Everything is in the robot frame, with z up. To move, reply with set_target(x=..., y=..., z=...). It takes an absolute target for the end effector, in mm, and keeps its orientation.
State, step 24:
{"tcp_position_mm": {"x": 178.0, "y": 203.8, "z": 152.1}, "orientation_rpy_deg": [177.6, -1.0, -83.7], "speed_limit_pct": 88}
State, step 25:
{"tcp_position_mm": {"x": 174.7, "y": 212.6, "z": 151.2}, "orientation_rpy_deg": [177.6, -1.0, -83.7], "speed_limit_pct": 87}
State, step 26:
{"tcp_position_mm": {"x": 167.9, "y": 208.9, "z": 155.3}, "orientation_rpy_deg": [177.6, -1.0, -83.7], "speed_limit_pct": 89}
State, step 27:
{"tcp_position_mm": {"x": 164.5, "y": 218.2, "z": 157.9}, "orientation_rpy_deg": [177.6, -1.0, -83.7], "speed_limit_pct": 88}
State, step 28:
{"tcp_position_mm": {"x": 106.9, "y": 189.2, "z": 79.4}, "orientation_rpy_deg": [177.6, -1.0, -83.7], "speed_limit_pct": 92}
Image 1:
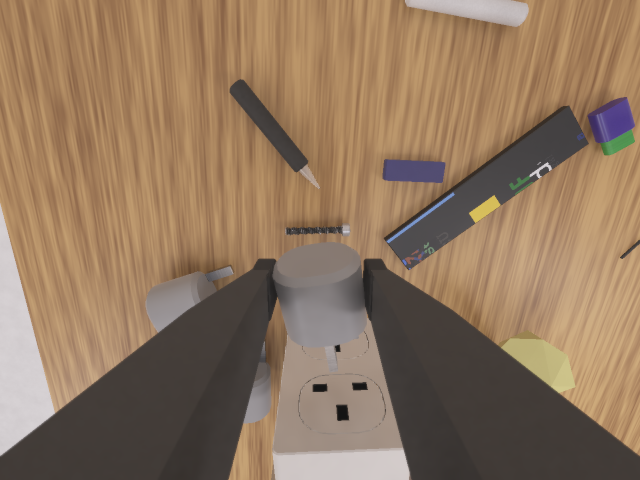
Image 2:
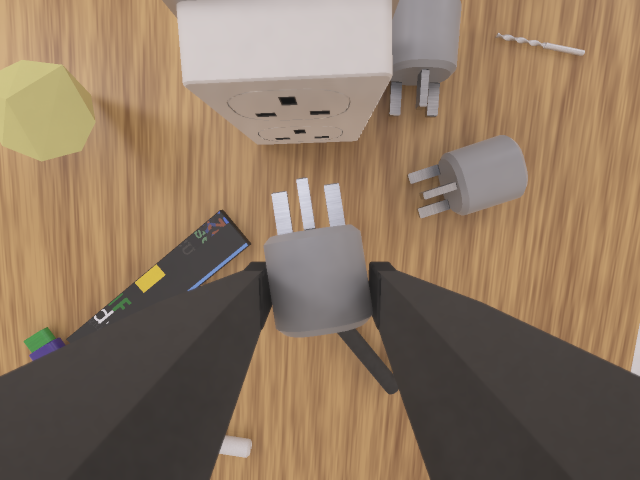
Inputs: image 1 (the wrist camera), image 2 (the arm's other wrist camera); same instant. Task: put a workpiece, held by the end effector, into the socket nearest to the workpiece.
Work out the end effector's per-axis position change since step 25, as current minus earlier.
{"x": -67.8, "y": -23.4, "z": -71.8}

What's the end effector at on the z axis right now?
79.4 mm

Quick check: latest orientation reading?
[177.6, -1.0, -83.7]
